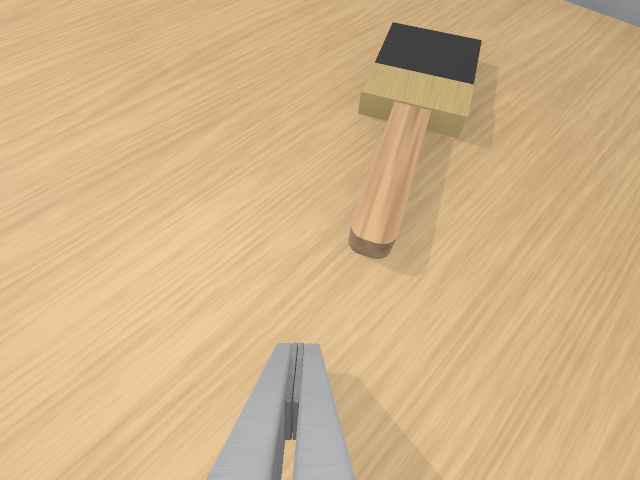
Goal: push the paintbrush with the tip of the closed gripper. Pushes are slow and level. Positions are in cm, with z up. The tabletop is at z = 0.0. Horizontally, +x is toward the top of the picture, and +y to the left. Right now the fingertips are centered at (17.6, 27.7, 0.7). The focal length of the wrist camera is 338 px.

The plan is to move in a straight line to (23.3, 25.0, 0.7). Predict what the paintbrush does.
It slides along with almost no turn.

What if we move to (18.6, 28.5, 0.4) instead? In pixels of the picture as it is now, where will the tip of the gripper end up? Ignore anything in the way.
(275, 328)
